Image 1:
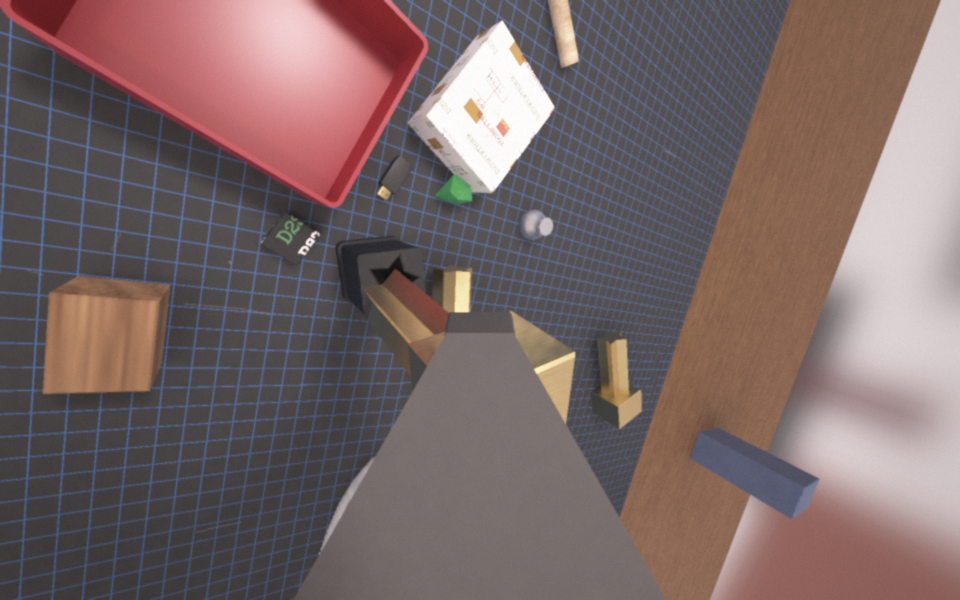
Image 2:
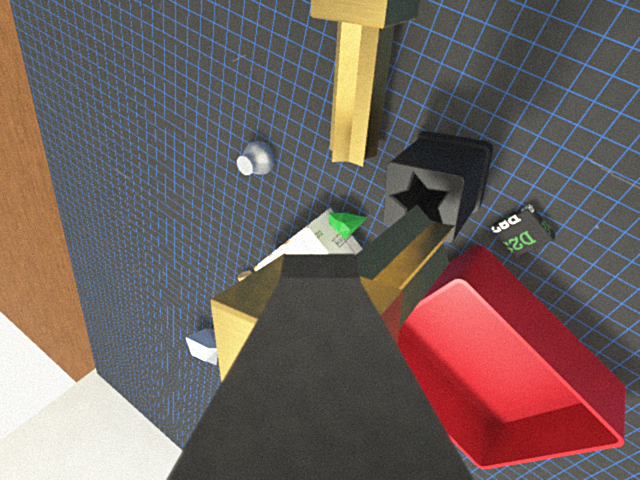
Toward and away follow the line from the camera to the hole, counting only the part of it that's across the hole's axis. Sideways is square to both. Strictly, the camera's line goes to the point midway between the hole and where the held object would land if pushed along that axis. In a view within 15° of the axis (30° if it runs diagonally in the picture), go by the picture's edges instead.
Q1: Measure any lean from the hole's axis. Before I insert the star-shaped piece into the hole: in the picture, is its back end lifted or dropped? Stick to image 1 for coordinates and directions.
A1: Dropped
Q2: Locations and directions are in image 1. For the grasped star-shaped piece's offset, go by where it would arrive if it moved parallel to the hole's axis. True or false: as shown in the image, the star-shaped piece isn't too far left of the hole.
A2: False
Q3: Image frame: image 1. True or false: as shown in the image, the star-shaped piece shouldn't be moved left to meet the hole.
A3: True
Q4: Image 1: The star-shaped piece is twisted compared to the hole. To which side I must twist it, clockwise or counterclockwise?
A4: Clockwise
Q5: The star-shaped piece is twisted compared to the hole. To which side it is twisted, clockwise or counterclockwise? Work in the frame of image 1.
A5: Counterclockwise
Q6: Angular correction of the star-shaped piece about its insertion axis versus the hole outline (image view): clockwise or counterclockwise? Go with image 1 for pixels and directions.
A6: clockwise
